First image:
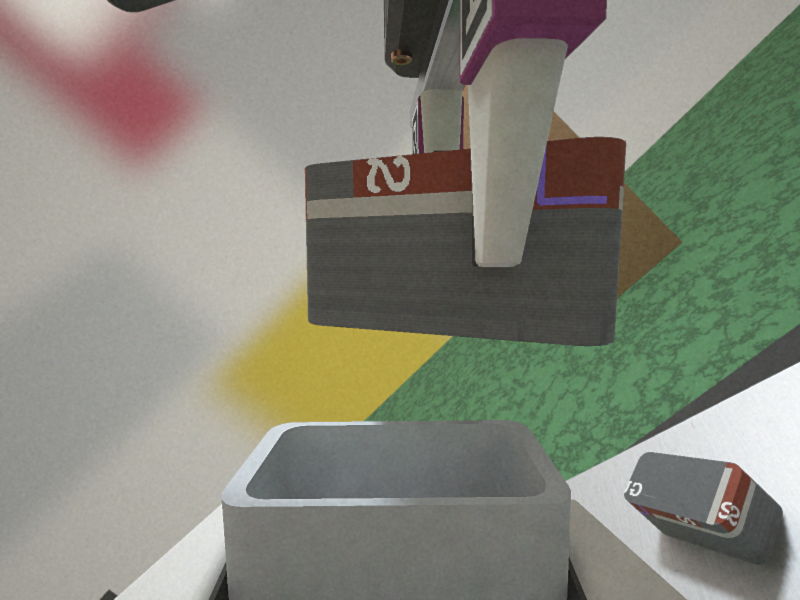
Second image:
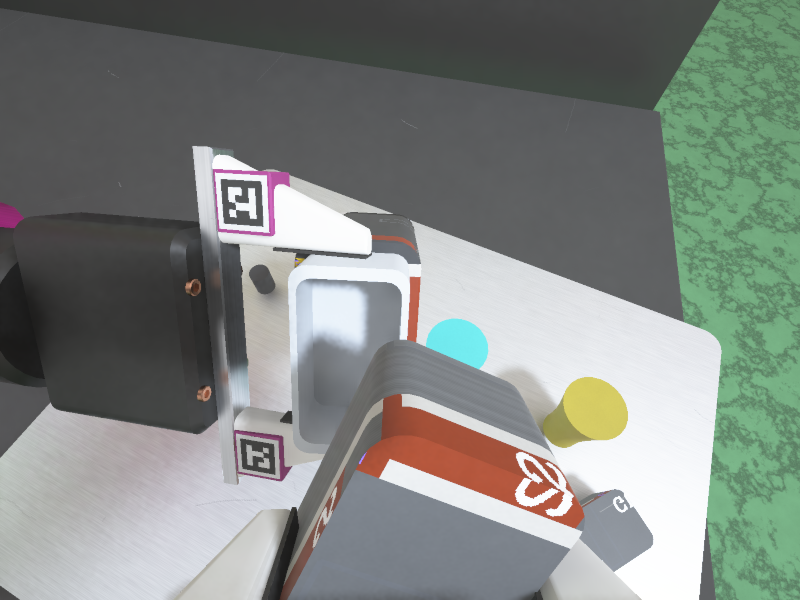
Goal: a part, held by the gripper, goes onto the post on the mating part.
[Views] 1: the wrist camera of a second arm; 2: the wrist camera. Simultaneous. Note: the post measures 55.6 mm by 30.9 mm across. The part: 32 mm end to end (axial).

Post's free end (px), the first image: (397, 454)
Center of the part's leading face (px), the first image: (457, 321)
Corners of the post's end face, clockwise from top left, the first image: (274, 422), (522, 419), (581, 503), (210, 507)
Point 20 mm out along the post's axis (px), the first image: (395, 350)
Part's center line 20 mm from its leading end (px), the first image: (459, 227)
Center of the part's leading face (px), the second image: (401, 467)
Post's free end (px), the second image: (348, 368)
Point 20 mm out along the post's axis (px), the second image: (336, 408)
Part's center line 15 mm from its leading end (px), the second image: (402, 521)
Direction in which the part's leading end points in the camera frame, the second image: [-0.02, -0.32, 0.95]
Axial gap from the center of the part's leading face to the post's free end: 23 mm
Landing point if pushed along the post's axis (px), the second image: (401, 413)
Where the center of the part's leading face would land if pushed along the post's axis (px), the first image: (457, 421)
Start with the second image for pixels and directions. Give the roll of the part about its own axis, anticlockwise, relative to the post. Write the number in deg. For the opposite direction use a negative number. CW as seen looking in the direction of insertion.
-22.2
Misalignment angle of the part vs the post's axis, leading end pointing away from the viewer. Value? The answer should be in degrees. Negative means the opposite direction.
-1.0
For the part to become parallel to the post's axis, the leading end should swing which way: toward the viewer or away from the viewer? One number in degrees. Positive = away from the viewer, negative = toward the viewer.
1.0
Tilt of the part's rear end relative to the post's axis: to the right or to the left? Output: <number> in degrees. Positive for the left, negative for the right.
-0.9
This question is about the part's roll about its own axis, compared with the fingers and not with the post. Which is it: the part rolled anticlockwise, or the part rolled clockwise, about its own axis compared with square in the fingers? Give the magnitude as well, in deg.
27.0° clockwise
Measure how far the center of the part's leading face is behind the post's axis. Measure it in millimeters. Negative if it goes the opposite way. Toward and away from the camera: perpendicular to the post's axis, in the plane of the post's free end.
12
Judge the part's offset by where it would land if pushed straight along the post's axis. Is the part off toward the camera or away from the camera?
away from the camera
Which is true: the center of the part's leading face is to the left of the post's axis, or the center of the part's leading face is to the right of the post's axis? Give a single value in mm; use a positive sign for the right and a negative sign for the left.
16
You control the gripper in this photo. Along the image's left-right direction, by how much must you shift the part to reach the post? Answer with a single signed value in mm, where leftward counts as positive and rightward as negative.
+16 mm
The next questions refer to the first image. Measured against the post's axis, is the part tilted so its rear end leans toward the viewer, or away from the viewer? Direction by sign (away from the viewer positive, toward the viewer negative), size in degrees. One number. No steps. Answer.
0.9
